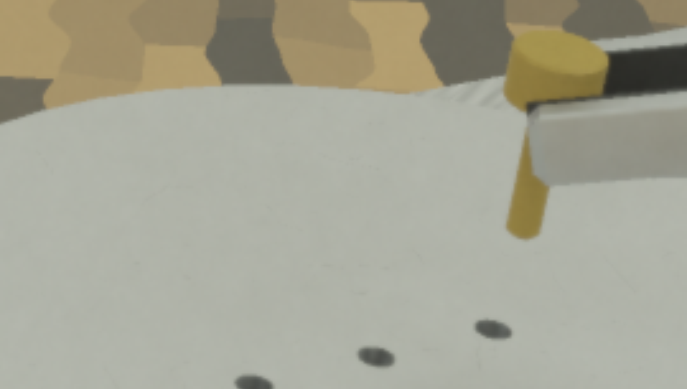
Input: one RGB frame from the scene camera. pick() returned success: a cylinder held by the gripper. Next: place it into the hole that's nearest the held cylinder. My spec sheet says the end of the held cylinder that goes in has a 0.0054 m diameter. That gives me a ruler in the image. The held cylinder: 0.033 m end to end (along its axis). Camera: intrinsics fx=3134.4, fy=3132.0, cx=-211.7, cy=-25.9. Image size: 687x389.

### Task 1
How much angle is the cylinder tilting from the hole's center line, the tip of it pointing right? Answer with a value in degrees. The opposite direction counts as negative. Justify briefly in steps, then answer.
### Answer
Tip at [521, 233]
30 mm back along its center line: [557, 64]
If it were straight, that would be at [557, 64]
The difference has a component of 0.0 px left
At about 6.71 px/mm, that's 0.0 / 6.71 = 0.0 mm
Its tail end leans asin(0.0 / 30) = 0° that way
So: 0

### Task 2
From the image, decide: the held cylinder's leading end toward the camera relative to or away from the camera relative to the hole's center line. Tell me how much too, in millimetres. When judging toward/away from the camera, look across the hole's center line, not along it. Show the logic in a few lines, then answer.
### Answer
Tip at [521, 233], hole at [493, 329]
Gap along the axis ≈ 17.6 mm
Pushed straight in, it lands at [501, 329]
Its miss has a component of 2.3 px away from the camera
Scale that way ≈ 3.07 px/mm
Offset = 2.3 / 3.07 = 0.7 mm
So: away, 0.7 mm
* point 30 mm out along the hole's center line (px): [527, 165]
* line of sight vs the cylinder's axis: 62°
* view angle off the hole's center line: 61°
